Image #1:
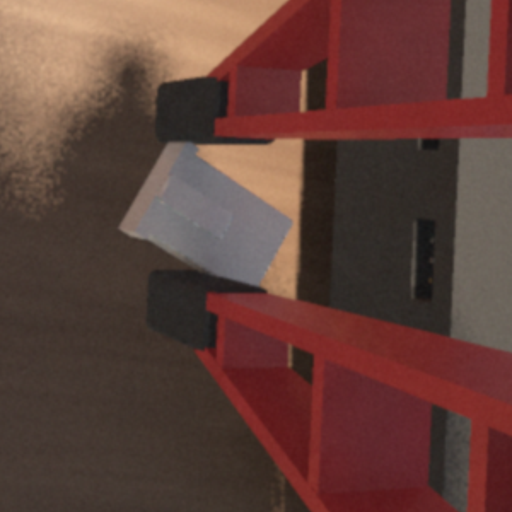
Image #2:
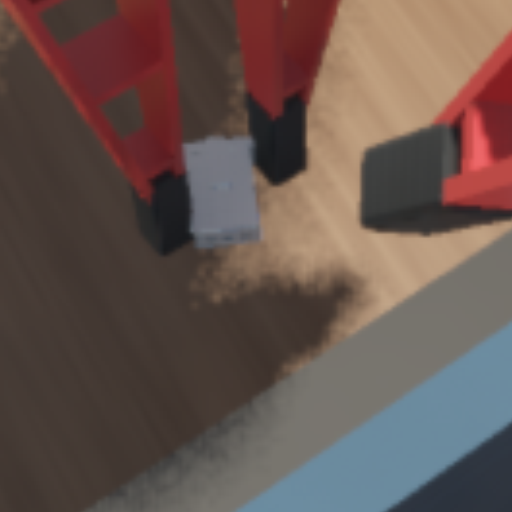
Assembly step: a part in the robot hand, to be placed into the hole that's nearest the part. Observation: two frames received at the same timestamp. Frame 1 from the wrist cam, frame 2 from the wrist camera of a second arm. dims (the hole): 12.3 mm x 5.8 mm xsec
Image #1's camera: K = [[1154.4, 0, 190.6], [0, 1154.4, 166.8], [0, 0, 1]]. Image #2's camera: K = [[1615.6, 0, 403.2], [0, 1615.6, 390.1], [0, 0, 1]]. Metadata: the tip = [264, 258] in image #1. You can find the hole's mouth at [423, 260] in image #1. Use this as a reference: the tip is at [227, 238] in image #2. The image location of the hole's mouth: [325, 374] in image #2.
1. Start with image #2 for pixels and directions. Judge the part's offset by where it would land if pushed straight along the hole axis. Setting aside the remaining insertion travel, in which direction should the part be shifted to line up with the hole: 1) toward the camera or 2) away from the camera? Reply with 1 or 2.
2
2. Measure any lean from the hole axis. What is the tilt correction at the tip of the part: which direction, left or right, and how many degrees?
Right, 28°
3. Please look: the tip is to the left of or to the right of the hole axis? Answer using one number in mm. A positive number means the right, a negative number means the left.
2.6
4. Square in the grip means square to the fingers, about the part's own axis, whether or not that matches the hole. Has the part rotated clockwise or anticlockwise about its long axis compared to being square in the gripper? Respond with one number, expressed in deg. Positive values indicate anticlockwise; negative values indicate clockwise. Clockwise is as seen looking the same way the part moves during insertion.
0
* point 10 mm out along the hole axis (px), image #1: [364, 259]
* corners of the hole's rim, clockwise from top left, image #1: [414, 218], [435, 220], [431, 303], [410, 298]
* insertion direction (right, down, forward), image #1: [0.93, 0.04, 0.36]
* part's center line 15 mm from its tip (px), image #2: [218, 168]
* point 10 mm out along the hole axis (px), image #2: [291, 334]
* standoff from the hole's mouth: 29.4 mm
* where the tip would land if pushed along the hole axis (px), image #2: [327, 353]
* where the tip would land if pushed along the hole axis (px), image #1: [450, 261]
